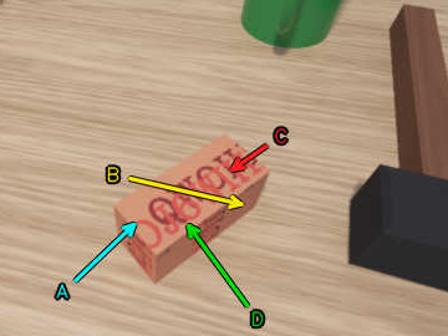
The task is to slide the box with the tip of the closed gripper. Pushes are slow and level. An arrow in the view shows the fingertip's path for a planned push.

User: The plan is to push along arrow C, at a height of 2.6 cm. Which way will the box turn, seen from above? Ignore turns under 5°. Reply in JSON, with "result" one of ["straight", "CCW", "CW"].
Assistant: {"result": "straight"}
